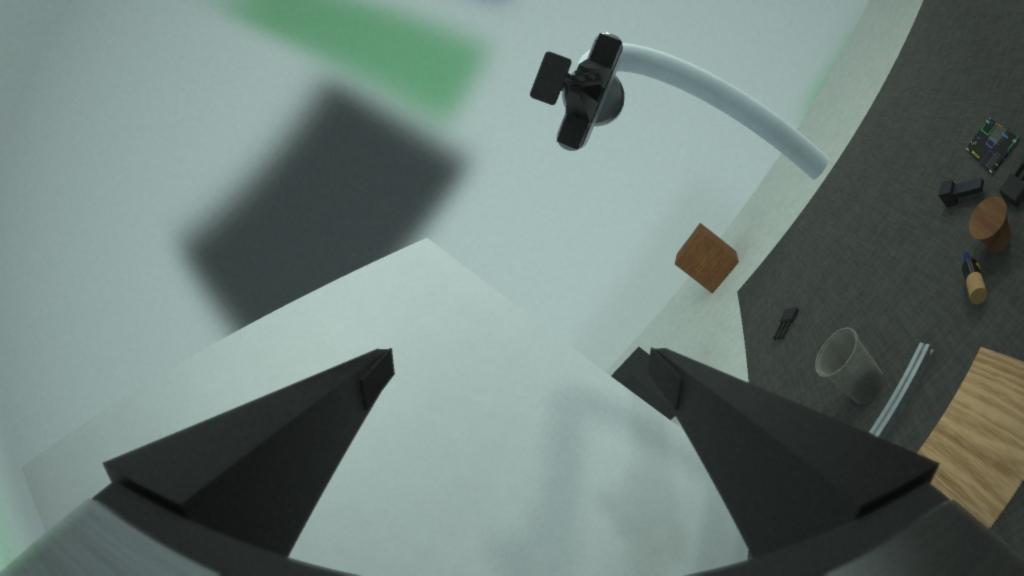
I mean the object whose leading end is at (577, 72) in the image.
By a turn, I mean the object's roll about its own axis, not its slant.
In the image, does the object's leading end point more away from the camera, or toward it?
toward

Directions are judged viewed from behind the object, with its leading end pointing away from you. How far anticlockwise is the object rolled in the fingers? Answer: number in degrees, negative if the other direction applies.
-30
